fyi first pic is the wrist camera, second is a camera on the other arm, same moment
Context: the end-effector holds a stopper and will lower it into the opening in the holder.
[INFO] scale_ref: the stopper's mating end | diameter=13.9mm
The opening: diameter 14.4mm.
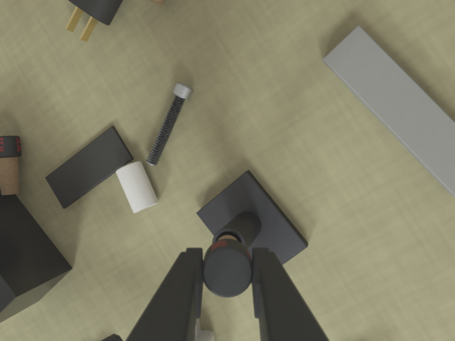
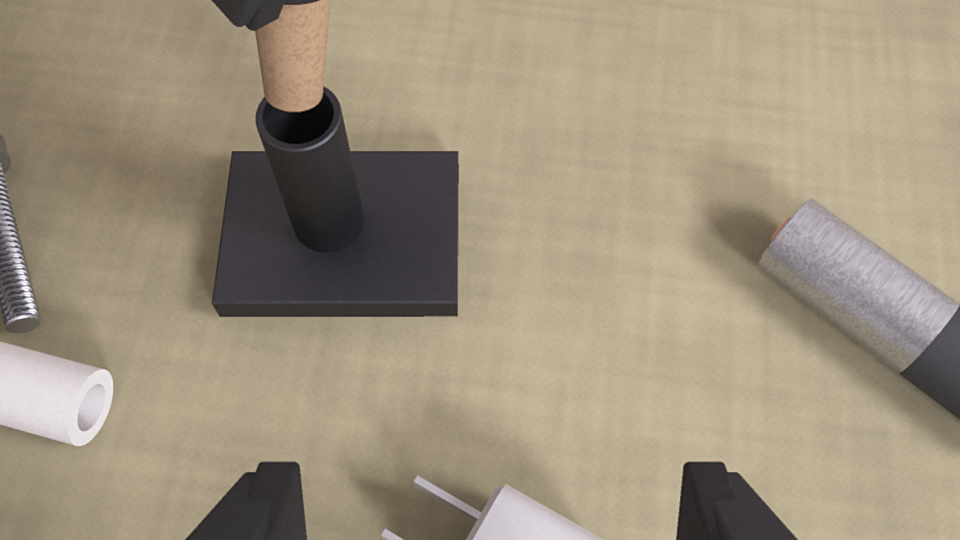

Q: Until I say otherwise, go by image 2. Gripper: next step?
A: Swing the stopper's back end 11 deg to the left and 11 deg toward the viewer, pivoting on its tip. Shift the stopper 0.0013 m toward the viewer. Then slide it straight in.
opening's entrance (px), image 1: (228, 245)
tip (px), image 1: (227, 246)
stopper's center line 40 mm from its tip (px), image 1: (227, 271)
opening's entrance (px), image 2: (298, 114)
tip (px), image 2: (293, 92)
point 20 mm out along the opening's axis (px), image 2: (279, 50)
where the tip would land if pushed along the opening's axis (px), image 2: (298, 108)
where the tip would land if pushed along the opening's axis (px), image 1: (230, 243)
